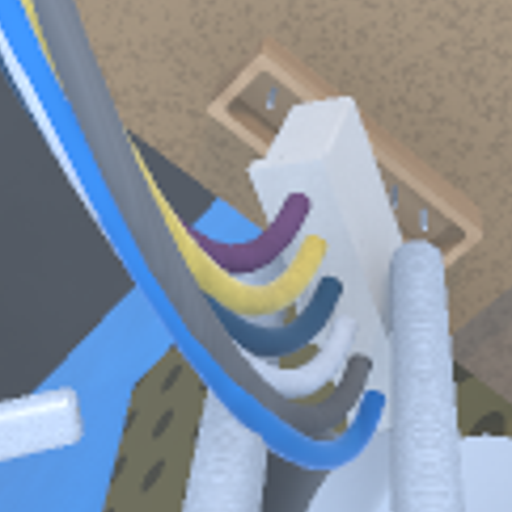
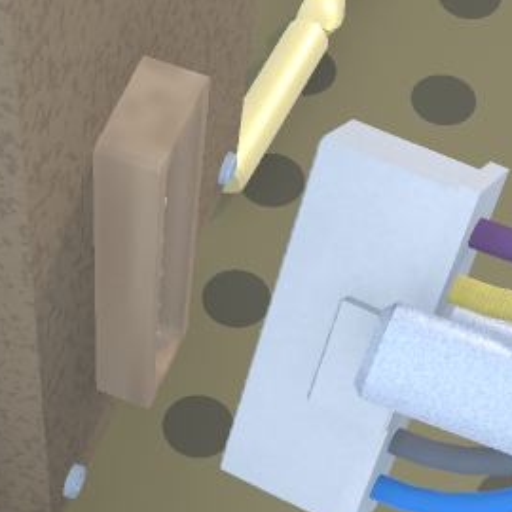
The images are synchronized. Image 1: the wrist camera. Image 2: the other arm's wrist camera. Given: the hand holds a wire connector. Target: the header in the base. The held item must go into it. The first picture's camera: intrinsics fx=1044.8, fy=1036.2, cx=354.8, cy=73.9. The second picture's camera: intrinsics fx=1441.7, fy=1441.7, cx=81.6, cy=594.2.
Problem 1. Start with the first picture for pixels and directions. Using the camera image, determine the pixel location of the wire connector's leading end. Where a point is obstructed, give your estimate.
(366, 224)

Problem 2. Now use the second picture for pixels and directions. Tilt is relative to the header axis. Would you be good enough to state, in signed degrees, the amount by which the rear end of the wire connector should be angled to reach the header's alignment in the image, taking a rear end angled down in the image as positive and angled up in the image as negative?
-4.5°

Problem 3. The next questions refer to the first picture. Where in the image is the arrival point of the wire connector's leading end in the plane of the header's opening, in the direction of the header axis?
(368, 179)

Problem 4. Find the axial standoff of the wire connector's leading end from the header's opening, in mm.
11.6

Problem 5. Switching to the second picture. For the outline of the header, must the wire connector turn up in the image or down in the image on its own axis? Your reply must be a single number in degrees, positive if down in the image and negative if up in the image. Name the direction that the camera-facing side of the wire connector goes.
+30.7

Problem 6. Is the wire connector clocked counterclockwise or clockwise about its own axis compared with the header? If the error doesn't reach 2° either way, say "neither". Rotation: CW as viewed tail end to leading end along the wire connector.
clockwise

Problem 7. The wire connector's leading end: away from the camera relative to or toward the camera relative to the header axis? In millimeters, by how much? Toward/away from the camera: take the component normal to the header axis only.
3.0 mm away

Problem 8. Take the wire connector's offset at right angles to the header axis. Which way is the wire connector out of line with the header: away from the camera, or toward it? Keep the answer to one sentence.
It is out of line away from the camera.

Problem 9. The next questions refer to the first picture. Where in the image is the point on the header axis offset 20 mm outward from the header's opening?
(341, 255)

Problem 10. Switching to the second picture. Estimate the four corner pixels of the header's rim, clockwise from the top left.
(202, 99), (182, 332), (154, 392), (166, 169)

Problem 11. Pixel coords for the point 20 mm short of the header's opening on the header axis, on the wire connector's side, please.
(356, 325)

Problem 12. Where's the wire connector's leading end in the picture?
(281, 303)

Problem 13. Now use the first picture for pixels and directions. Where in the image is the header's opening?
(348, 174)

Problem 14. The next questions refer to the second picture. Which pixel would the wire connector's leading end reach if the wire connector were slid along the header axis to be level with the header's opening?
(179, 267)

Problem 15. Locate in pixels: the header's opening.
(175, 261)

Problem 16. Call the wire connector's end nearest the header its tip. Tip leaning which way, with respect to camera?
Away from the camera.

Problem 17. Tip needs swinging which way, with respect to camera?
Toward the camera.

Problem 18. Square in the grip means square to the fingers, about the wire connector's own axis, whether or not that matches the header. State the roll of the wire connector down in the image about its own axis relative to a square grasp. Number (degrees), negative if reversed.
+17.6

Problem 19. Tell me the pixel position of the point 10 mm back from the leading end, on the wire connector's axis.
(365, 341)
